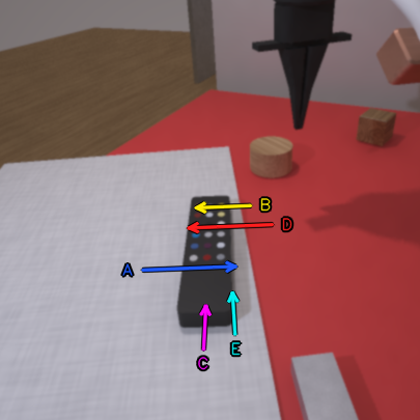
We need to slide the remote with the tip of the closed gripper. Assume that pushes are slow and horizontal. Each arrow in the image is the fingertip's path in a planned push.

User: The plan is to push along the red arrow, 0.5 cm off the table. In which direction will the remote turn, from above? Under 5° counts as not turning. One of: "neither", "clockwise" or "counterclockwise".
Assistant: counterclockwise
